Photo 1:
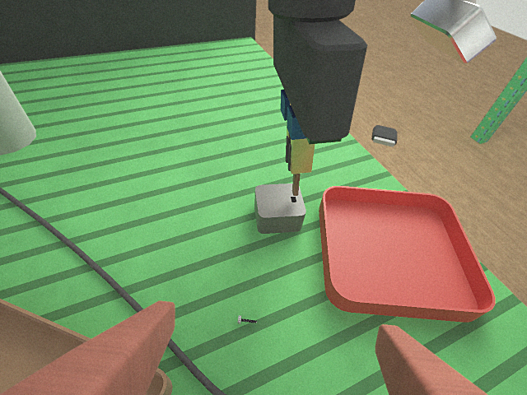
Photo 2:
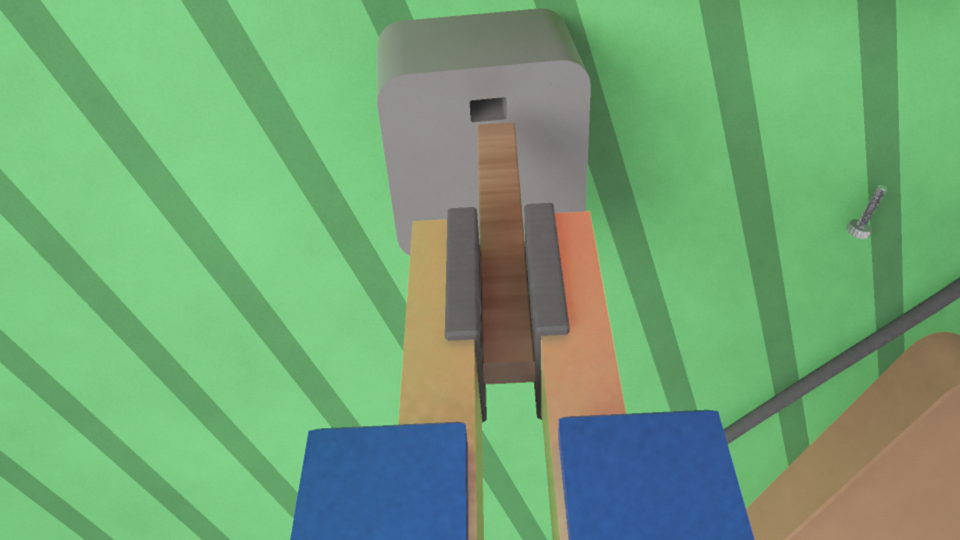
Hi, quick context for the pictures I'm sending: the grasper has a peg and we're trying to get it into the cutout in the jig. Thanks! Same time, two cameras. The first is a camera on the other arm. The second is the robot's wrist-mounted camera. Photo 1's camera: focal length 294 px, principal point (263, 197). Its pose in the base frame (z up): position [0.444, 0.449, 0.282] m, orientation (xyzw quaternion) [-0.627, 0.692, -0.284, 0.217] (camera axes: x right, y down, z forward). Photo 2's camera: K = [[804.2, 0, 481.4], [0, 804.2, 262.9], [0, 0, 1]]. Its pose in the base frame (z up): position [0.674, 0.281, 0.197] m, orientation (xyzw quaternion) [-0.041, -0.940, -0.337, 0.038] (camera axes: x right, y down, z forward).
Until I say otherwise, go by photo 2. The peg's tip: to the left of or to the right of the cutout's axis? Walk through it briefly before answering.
Leading end at (496, 133), cutout at (488, 109)
Gap along the axis ≈ 11.1 mm
Pushed straight in, it lands at (491, 109)
Its miss has a component of 2.6 px right
Scale that way ≈ 4.29 px/mm
Offset = 2.6 / 4.29 = 0.6 mm
Answer: right
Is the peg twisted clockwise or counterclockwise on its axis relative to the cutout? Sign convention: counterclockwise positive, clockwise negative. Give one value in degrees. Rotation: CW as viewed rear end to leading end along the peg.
1
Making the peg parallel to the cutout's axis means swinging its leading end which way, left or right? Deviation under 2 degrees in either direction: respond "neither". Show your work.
Leading end at (496, 133)
50 mm back along its center line: (505, 293)
If it were straight, that would be at (529, 278)
The difference has a component of 26.8 px left
At about 5.68 px/mm, that's 26.8 / 5.68 = 4.7 mm
Its rear end leans asin(4.7 / 50) = 5° that way, so its leading end points right
Answer: left
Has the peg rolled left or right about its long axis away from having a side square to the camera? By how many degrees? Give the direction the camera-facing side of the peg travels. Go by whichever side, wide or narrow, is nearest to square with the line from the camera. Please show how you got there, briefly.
Across its leading end, its midline runs from (477, 134) to (515, 132)
Square to the camera, that would run from (477, 134) to (515, 132)
So it's rolled about 0°
Answer: 0 degrees
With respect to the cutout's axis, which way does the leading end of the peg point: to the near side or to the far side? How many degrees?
3 degrees to the near side
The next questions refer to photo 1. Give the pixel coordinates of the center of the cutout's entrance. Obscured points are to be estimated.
(293, 199)
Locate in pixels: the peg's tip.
(295, 193)
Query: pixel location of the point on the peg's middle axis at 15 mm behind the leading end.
(295, 183)
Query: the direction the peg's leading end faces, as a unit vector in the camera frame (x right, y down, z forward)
[0.02, 0.72, 0.69]
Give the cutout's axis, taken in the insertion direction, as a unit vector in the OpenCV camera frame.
[-0.06, 0.67, 0.74]
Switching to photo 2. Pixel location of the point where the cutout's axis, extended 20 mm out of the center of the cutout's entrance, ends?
(498, 155)
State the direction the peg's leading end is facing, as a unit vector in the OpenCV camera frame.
[-0.02, -0.69, 0.73]
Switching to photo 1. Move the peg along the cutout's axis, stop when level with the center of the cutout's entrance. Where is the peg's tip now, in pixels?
(293, 199)
